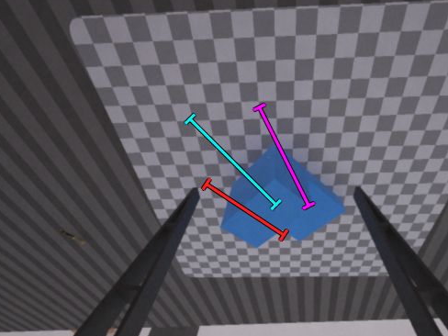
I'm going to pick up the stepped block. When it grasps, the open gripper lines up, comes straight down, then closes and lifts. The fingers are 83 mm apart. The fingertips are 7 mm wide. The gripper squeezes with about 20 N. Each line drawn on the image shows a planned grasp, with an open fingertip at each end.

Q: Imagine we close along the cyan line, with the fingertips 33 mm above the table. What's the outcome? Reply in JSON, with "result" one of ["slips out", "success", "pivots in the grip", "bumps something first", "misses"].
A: {"result": "bumps something first"}
